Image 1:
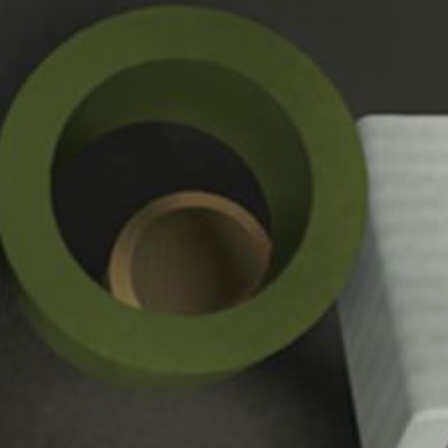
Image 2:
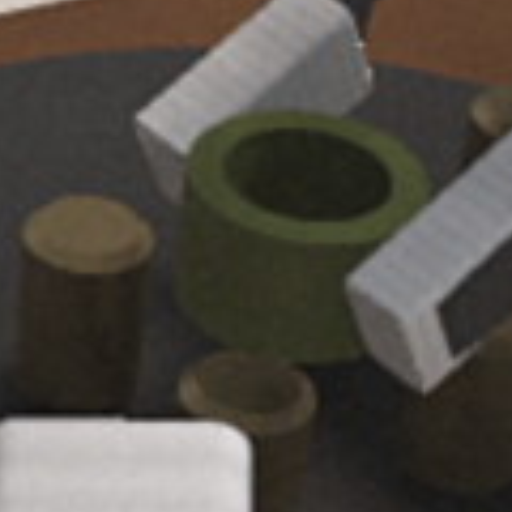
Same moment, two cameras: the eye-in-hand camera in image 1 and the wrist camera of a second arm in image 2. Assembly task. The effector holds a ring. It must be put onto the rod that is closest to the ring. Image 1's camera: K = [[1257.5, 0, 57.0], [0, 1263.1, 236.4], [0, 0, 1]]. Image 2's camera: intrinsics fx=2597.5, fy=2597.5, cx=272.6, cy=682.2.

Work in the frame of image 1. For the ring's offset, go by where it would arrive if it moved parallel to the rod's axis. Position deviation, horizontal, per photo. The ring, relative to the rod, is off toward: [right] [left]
Left
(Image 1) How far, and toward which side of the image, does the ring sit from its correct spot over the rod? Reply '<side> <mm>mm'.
left 5.8mm
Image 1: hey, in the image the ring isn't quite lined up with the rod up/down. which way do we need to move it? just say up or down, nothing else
down
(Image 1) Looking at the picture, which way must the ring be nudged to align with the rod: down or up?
Down
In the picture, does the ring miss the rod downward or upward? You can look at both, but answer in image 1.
It misses upward in the picture.
